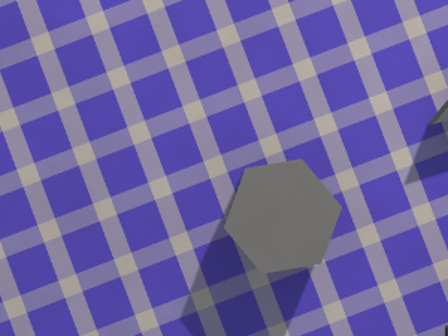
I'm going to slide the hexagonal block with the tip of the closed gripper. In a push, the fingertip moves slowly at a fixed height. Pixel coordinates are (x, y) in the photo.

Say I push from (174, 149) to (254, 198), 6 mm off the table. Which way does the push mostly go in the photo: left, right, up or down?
right

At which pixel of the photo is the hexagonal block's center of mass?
(282, 214)

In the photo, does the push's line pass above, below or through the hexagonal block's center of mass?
Through it

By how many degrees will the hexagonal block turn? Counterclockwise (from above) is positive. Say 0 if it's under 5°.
0
